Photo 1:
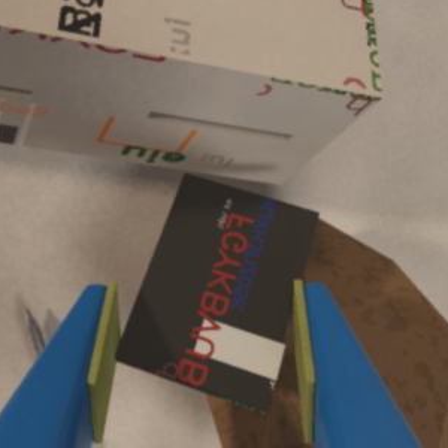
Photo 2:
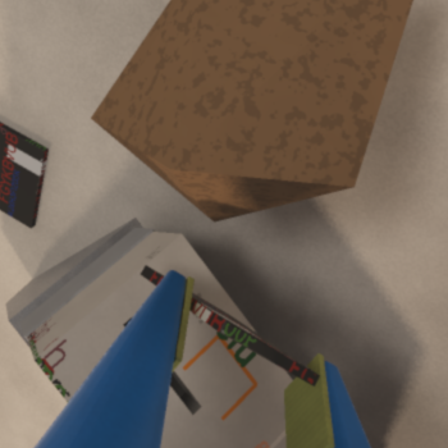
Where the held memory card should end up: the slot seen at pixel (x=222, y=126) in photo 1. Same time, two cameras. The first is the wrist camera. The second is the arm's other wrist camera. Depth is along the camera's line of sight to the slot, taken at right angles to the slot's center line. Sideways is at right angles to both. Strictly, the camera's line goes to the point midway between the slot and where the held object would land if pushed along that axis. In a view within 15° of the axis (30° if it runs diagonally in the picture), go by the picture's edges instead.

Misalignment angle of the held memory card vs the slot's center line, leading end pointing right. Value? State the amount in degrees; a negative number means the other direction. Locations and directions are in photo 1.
17

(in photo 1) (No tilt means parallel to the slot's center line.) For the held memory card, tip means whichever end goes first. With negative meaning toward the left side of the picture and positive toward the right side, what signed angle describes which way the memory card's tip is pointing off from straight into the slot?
+17°

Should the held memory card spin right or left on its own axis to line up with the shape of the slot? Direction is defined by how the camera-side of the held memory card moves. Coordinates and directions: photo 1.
right

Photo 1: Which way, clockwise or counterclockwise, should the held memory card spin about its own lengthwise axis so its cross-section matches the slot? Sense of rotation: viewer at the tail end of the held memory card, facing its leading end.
clockwise

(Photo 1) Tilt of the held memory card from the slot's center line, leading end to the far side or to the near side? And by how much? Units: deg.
far side, 5°

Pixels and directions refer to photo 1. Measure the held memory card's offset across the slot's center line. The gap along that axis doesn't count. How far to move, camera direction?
14.3 mm toward the camera.

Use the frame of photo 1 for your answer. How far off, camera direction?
14.3 mm too far from the camera.
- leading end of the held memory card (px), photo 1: (250, 194)
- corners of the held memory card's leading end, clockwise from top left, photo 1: (184, 171), (319, 212), (318, 217), (185, 177)
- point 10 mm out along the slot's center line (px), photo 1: (221, 186)
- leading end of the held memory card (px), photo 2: (185, 294)
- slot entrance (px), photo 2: (162, 366)
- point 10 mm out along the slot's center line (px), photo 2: (174, 376)
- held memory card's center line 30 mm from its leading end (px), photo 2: (266, 350)
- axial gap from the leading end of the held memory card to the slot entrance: 5.9 mm
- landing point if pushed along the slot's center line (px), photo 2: (178, 292)
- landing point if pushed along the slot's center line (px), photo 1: (250, 162)

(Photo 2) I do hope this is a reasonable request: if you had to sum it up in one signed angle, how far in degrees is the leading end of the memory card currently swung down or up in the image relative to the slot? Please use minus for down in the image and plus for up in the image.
+4°
